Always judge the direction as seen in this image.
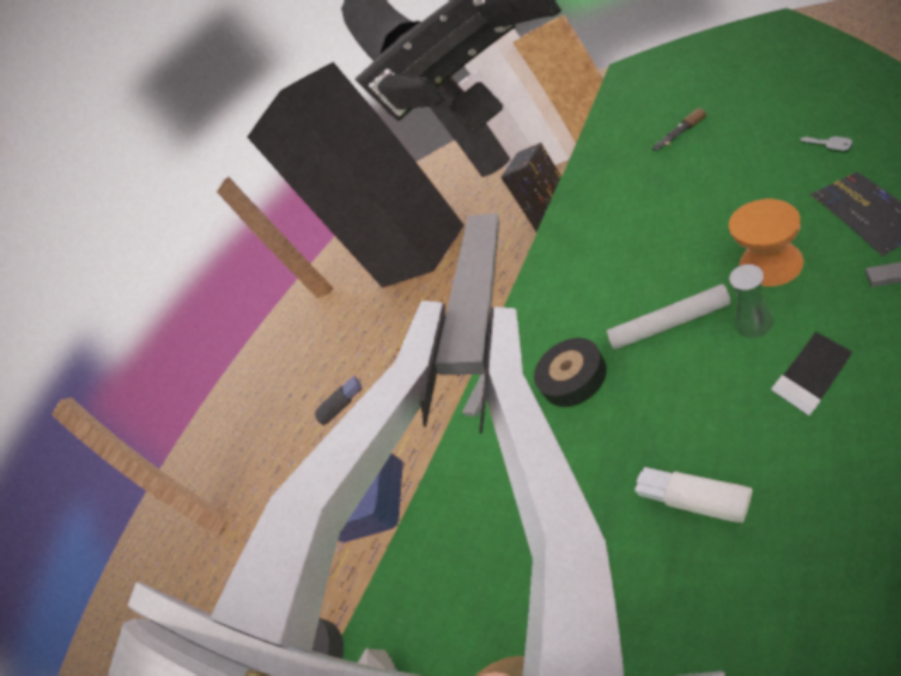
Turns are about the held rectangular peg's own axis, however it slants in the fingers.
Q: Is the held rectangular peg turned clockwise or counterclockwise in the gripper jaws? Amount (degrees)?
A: counterclockwise, 11 degrees
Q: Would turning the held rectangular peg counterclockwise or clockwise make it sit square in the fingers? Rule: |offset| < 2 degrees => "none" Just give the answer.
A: clockwise
